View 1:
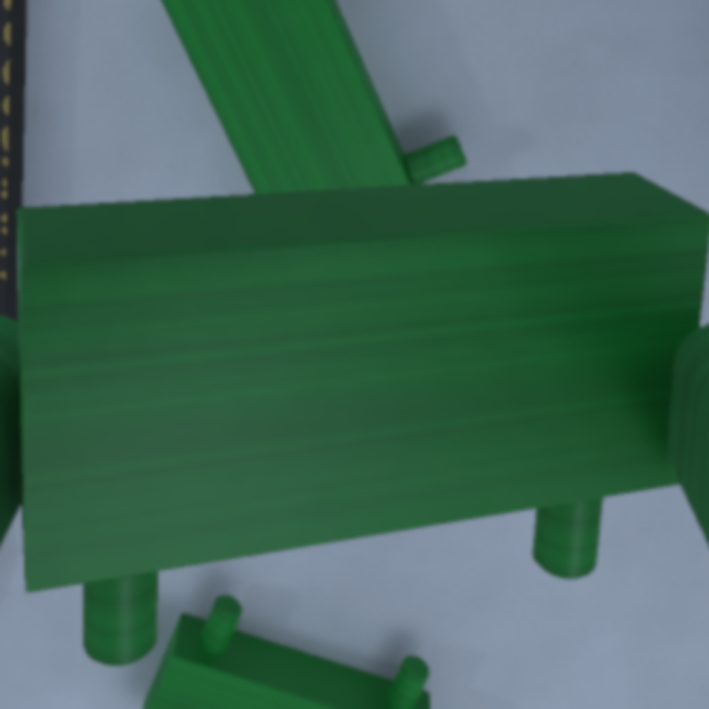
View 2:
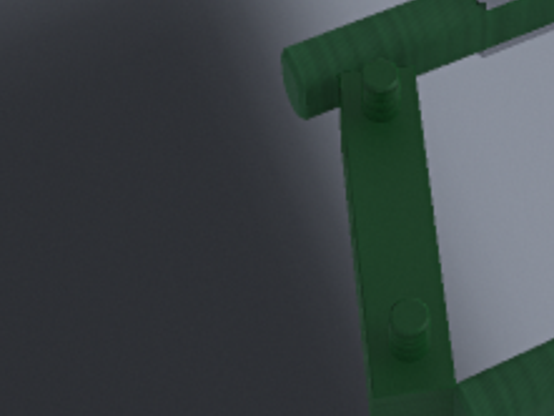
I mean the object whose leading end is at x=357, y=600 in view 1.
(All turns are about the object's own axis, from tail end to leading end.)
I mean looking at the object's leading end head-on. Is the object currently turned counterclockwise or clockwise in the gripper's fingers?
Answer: clockwise
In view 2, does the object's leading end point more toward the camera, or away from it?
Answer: toward
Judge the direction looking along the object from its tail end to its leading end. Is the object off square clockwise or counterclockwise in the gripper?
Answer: counterclockwise
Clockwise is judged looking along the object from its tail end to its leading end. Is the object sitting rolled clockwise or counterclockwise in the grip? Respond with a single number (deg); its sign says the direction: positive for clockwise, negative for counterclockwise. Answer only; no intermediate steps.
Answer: -18
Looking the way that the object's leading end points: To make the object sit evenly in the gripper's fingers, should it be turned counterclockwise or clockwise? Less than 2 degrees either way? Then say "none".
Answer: clockwise
